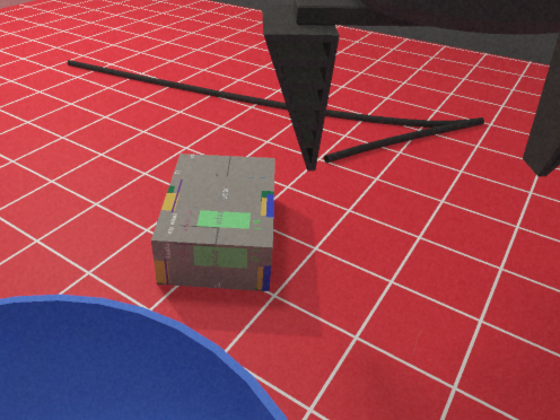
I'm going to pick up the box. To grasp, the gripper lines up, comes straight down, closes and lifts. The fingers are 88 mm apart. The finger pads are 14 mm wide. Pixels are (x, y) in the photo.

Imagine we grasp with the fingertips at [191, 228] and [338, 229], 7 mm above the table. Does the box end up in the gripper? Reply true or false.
false
